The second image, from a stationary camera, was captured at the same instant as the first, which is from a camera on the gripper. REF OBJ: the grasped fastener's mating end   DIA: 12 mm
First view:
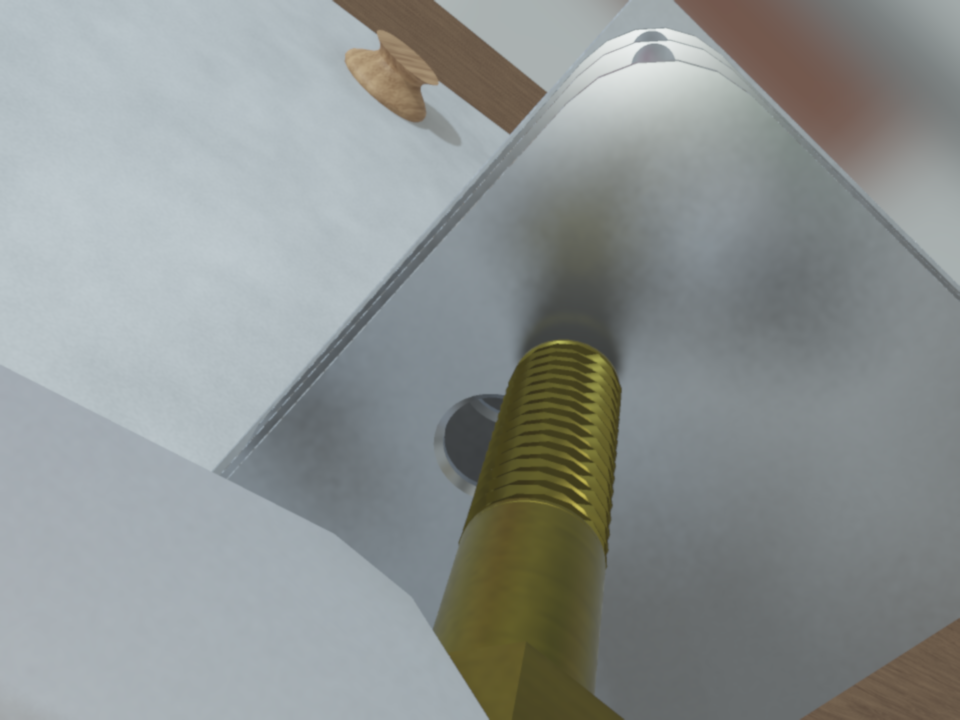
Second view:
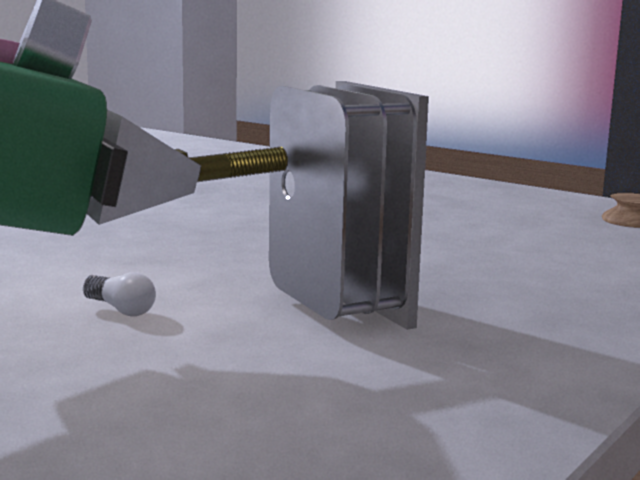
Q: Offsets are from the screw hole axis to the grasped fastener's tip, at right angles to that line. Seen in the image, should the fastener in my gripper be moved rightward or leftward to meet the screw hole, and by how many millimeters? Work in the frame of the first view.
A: Leftward, 6.2 mm
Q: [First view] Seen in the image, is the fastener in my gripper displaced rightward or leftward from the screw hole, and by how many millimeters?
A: Rightward, 6.2 mm
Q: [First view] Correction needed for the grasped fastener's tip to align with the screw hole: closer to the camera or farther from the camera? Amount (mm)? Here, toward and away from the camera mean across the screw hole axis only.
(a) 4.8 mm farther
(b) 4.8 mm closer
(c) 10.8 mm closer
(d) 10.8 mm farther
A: d
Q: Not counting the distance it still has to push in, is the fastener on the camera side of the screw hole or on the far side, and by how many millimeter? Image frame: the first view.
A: On the camera side, 10.8 mm.
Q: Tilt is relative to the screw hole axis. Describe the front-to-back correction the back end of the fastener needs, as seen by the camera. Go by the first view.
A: Leaning toward the camera
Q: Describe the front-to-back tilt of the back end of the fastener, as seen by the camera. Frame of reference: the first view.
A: Leaning away from the camera
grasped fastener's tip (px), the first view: [565, 387]
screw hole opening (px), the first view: [494, 449]
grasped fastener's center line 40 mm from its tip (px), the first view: [511, 660]
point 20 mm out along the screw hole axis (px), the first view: [466, 553]
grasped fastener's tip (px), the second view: [282, 158]
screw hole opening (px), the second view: [287, 184]
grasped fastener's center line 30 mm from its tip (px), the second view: [224, 166]
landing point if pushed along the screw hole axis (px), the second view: [288, 158]
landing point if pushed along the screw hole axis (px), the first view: [567, 376]
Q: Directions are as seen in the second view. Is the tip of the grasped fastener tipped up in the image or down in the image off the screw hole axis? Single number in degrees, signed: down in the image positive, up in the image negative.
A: -2.9
